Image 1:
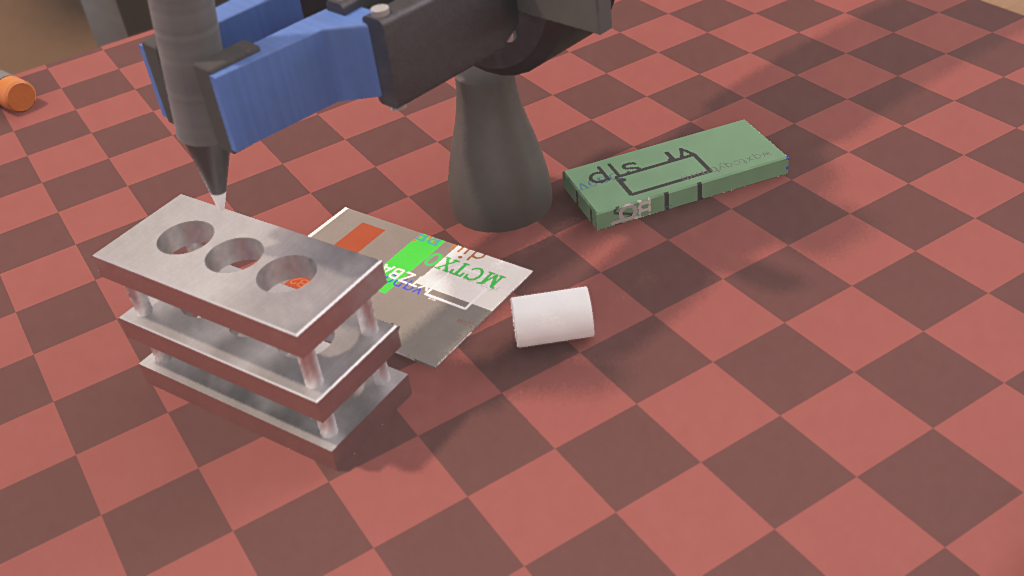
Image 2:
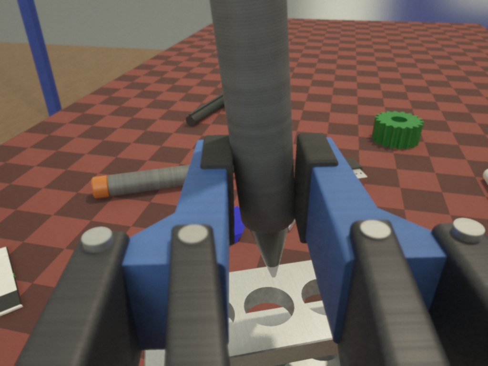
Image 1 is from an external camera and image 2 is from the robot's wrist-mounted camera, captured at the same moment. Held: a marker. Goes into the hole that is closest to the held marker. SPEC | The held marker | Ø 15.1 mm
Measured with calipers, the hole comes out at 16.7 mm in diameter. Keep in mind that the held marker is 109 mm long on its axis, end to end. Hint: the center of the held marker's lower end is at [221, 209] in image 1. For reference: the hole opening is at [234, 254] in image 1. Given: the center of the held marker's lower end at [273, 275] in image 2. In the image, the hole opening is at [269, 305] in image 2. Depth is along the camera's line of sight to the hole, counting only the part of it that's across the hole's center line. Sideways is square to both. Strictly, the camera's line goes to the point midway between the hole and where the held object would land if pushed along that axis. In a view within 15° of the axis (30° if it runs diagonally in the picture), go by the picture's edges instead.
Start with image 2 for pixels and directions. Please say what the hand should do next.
Tilt the marker's top 5° to the right and 4° away from the viewer, pivoting on its bottom. Shift the marker 1.1 mm to the left and 0.9 mm away from the viewer. Then slide it straight in.

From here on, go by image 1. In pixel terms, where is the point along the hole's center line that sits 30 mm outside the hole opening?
[204, 163]

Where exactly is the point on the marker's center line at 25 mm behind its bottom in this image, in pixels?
[206, 130]

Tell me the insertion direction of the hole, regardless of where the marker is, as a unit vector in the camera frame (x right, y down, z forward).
[0.11, 0.78, 0.61]

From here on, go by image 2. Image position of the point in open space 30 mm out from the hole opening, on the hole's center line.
[271, 233]

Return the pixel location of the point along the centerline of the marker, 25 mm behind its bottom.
[267, 213]

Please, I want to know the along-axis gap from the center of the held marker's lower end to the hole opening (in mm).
14.4 mm

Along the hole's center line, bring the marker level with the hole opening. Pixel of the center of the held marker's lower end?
[272, 307]

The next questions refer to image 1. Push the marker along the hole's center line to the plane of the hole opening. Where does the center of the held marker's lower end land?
[235, 251]
